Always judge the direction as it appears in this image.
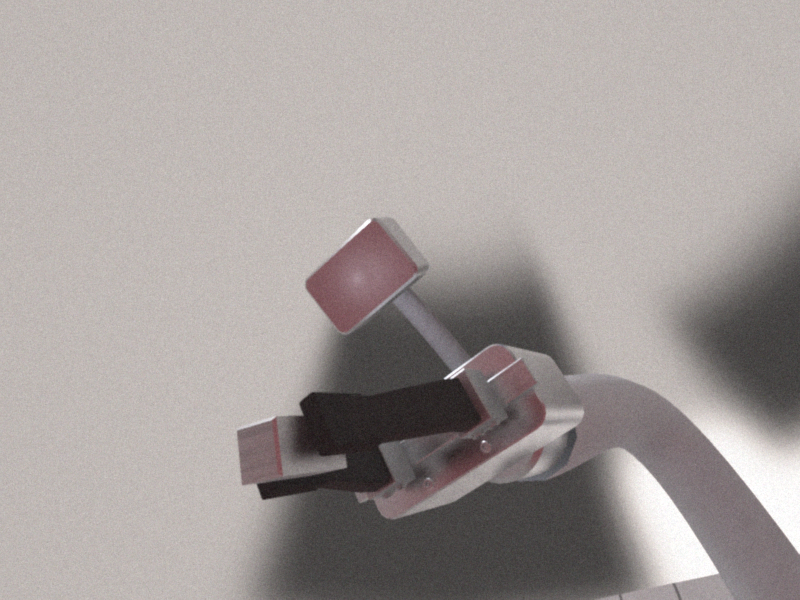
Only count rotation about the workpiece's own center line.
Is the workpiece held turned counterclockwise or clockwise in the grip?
clockwise
